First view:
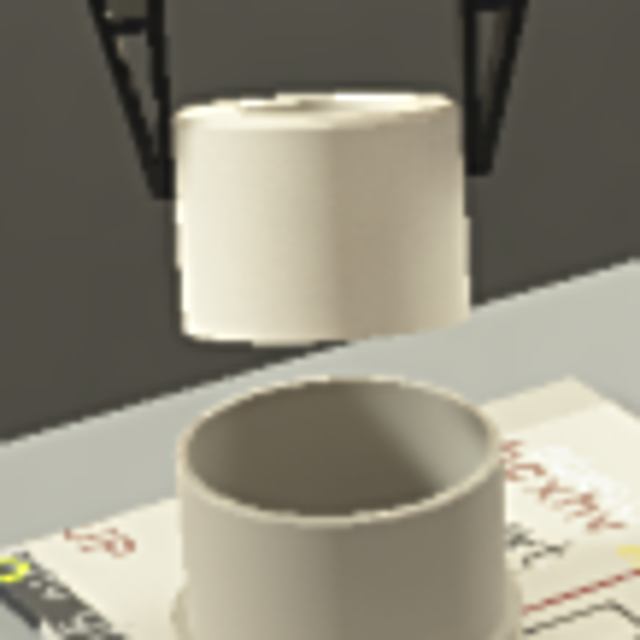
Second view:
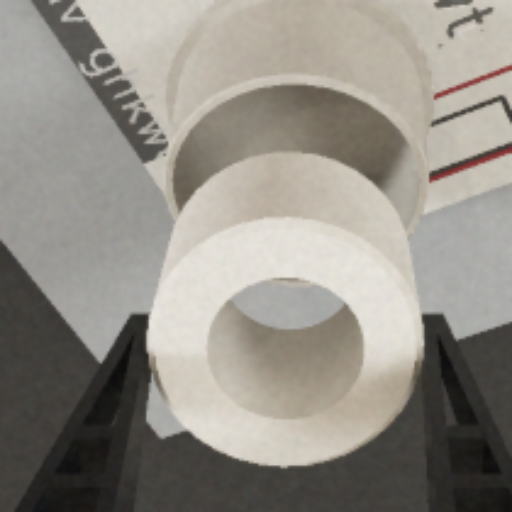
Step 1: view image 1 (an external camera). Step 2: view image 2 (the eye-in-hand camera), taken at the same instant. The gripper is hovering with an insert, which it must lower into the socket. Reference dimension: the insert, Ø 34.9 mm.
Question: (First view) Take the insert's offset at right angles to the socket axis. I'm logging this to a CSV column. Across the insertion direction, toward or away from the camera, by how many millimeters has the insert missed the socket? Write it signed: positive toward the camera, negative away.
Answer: 1.0

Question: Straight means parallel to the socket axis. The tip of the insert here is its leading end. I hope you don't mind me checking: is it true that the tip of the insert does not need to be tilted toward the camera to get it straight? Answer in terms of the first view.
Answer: Yes

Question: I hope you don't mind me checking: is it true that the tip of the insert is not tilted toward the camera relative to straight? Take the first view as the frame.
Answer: No
